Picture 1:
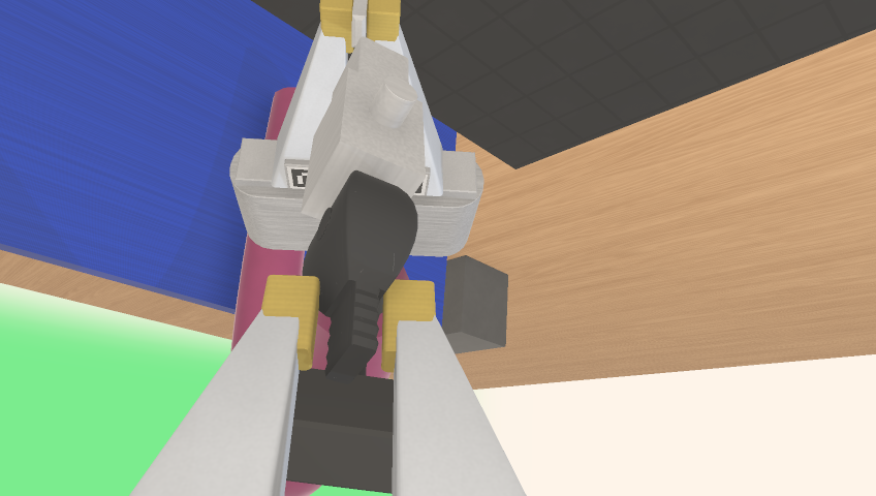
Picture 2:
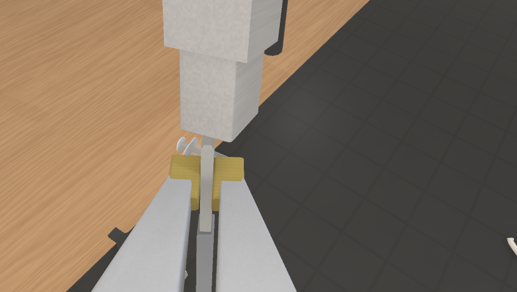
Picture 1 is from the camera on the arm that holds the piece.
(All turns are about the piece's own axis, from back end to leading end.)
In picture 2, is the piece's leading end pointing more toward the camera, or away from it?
Away
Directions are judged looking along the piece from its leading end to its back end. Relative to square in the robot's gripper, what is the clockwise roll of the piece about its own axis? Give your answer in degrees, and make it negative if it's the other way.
-24
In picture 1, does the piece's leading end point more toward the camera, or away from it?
Away
